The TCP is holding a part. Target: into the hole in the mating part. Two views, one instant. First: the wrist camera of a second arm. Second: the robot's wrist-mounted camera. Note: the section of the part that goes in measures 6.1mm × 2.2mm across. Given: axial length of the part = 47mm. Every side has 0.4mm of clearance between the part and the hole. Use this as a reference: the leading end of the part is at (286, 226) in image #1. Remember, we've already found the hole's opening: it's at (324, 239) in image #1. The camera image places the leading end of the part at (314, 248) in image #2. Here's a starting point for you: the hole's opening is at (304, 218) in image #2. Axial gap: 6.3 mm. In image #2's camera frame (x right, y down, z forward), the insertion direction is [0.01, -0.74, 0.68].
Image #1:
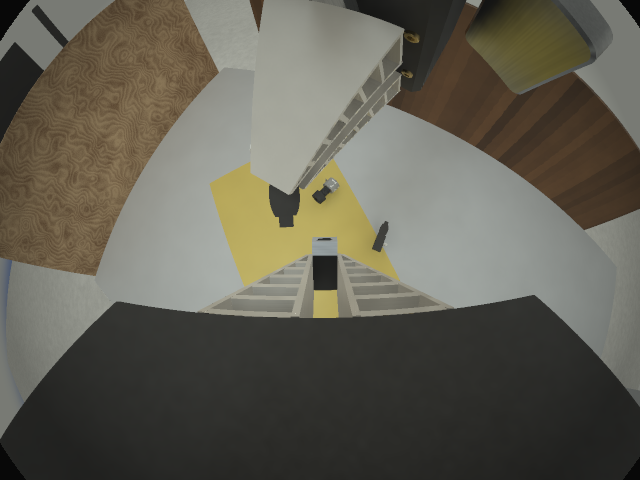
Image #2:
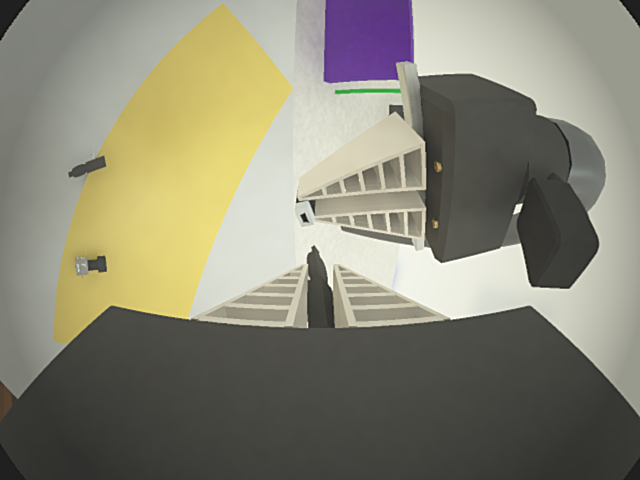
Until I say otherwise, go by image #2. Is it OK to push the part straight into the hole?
No. Tilt the part's back end 6.4 degrees left and 2.7 degrees away from the camera, pivoting on its tip. Twist it 8.7 degrees clockwise, as seen from its back end. Move the part 0.006 m left and 0.015 m towards the camera. Then push it straight in.
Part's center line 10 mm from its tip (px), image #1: (285, 203)
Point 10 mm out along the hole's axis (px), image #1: (324, 216)
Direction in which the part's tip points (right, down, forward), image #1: [0.01, 0.90, 0.44]
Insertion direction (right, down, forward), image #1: [0.01, 0.94, 0.33]
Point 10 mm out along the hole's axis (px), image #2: (302, 232)
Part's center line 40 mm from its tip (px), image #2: (323, 319)
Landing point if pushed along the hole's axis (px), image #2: (315, 239)
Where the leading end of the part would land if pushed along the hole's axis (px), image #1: (287, 240)
